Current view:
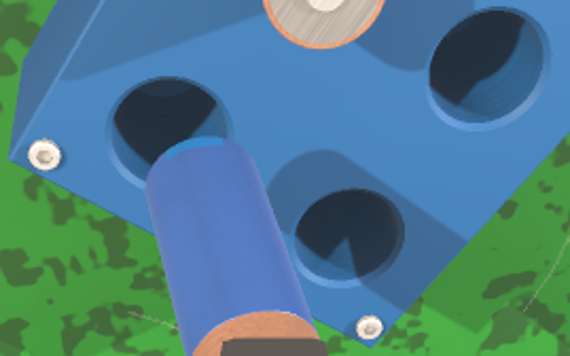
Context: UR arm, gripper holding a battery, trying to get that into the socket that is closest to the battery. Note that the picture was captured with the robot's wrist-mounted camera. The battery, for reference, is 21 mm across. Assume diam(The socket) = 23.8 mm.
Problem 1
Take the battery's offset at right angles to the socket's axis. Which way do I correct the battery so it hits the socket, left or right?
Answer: left

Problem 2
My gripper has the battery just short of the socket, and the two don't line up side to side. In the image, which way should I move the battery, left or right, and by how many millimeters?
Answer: Left, 5.2 mm

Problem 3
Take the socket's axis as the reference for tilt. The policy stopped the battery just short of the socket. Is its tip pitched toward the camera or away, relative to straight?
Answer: Its tip is pitched toward the camera.

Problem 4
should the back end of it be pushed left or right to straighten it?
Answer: left

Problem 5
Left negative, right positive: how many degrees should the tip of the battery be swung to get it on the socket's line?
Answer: 6°

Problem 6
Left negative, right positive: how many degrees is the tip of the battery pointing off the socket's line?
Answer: -6°

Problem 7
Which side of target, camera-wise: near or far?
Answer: Near.
